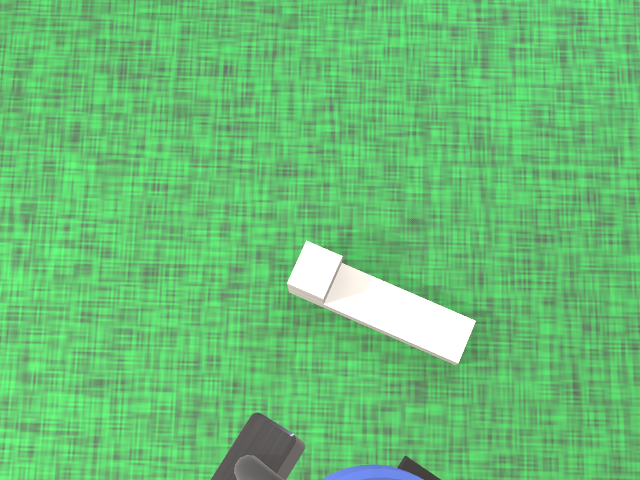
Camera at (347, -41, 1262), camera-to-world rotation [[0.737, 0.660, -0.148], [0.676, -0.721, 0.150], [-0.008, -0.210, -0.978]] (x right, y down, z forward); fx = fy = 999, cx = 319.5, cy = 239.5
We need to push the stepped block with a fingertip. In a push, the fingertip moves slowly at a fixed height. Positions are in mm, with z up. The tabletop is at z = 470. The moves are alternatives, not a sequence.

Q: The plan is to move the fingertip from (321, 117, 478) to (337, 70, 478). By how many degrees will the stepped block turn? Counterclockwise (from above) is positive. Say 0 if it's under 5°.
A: -24

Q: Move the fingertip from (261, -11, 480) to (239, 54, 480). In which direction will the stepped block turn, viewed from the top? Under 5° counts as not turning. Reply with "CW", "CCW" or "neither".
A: CW

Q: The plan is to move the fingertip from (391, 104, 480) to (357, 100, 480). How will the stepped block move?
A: It slides along with almost no turn.

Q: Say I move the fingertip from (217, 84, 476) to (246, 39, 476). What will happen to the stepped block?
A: It slides, and turns counterclockwise by about 25° (seen from above).

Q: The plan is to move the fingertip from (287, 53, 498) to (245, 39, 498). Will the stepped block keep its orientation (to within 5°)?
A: No

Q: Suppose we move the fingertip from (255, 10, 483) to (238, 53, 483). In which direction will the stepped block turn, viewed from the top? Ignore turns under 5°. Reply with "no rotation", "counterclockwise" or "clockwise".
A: clockwise

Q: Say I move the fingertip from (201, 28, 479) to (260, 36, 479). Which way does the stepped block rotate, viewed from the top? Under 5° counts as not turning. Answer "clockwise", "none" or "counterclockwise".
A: counterclockwise
